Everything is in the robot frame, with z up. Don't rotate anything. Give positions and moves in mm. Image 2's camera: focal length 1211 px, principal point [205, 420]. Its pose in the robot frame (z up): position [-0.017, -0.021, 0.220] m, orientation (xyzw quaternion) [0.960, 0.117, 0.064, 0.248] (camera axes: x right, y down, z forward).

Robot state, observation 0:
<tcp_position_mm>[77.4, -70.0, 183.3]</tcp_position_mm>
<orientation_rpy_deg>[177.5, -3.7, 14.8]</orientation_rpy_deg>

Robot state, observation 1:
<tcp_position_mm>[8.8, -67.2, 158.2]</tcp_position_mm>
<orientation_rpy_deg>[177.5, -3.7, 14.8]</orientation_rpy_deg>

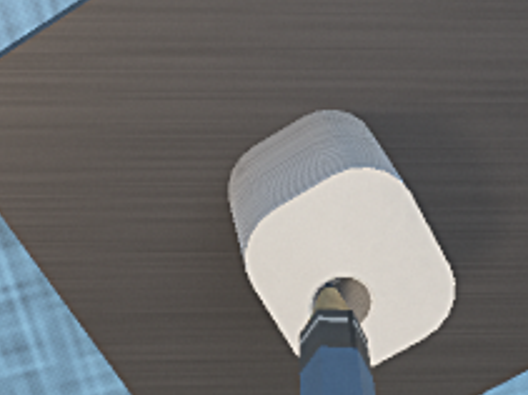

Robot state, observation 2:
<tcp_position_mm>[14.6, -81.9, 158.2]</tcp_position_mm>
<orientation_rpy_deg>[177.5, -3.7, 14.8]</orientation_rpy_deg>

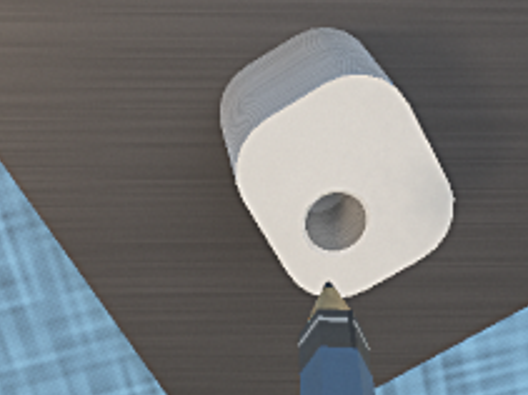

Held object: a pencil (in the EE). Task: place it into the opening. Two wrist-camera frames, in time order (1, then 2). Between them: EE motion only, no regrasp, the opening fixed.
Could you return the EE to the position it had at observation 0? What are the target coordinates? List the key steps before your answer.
Now at [14.6, -81.9, 158.2]
Move by [62.8, 11.9, 25.1]
x: 14.6 + 62.8 = 77.4
y: -81.9 + 11.9 = -70.0
z: 158.2 + 25.1 = 183.3
=> [77.4, -70.0, 183.3]
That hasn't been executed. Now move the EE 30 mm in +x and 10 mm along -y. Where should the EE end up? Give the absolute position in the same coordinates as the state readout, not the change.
[44.6, -91.9, 158.2]
